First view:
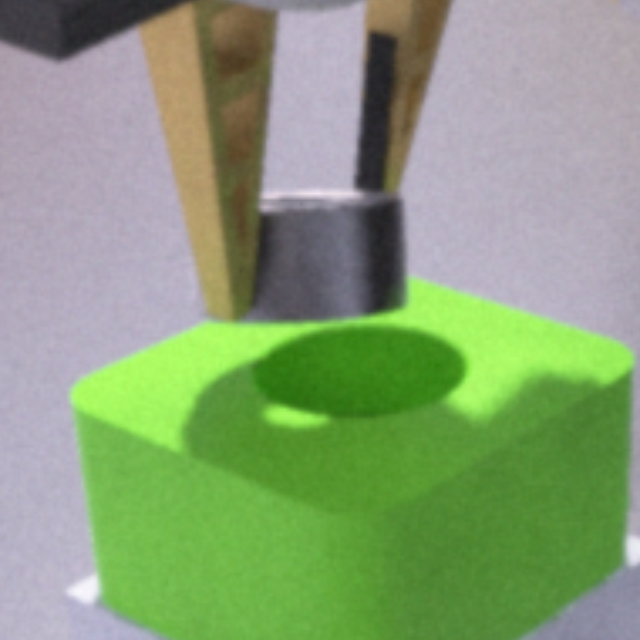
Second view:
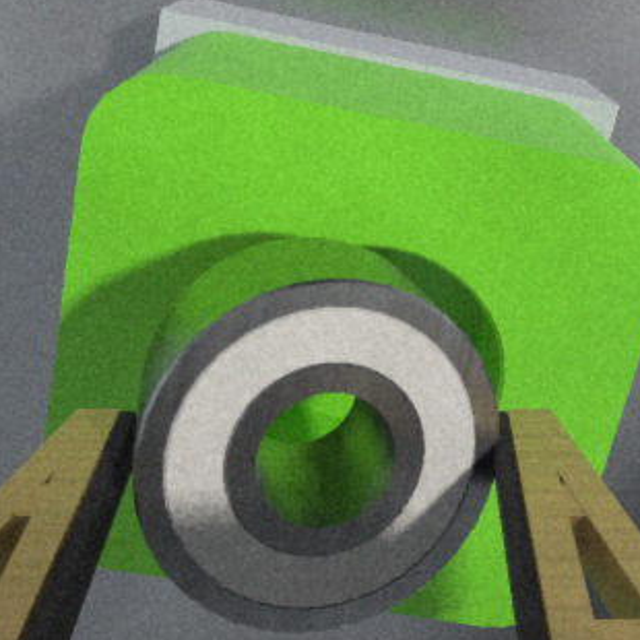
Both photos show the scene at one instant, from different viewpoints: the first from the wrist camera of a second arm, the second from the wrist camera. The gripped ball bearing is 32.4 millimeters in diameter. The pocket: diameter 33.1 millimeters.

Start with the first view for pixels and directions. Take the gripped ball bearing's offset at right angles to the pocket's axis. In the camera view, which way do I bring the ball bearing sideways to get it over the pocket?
To the right

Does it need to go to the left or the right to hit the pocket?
right

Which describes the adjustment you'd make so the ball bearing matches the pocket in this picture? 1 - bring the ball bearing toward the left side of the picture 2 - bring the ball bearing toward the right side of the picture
2

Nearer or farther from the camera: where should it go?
farther

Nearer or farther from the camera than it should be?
nearer

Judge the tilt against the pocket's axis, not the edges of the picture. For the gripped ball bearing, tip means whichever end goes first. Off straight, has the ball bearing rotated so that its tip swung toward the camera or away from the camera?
Toward the camera

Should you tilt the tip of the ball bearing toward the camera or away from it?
away

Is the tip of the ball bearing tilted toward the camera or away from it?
toward
